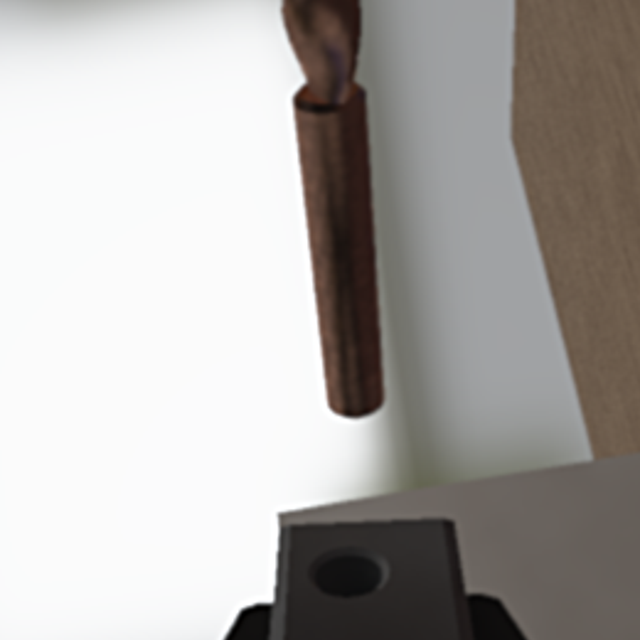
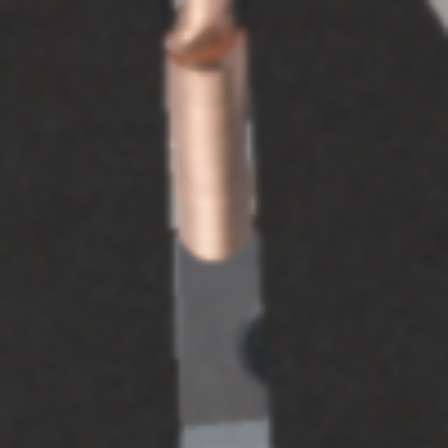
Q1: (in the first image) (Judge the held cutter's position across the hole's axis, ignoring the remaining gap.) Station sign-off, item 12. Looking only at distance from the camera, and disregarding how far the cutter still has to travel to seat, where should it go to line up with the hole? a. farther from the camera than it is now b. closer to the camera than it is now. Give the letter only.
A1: b
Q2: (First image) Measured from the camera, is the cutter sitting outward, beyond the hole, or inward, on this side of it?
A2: Outward
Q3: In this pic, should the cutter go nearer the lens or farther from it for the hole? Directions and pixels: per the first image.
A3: Nearer
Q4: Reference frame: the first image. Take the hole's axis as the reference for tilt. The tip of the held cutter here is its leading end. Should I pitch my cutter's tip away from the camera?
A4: No.
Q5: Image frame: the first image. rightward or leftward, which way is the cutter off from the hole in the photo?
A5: rightward
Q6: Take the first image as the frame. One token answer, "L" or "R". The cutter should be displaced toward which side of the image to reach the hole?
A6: L
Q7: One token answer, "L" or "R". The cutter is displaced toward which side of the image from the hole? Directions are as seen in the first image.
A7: R
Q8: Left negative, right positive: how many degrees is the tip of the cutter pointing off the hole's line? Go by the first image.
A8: 2°
